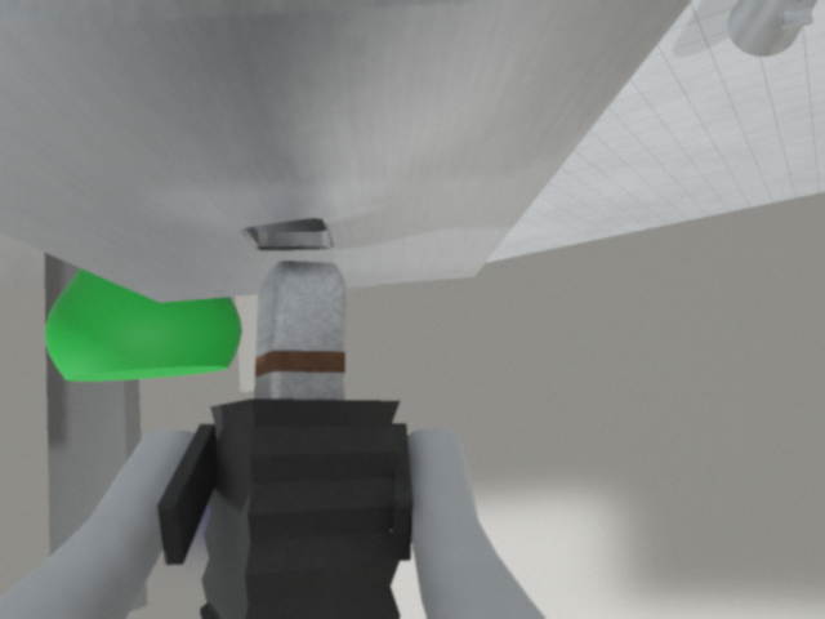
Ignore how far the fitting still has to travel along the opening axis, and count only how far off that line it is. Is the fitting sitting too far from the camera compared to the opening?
Yes
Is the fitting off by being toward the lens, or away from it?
Away from the lens, 4.7 mm.
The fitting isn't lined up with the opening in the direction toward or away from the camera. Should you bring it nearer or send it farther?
Nearer
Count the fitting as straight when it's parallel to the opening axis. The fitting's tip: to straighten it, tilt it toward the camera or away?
Toward, by 2°.
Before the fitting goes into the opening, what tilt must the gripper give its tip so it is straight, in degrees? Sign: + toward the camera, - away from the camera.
+2°
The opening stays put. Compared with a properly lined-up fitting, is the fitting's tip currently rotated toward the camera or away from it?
The tip is rotated 2° away from the camera.
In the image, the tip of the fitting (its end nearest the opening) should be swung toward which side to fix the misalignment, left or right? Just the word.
left
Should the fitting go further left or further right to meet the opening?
left
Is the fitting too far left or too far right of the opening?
right
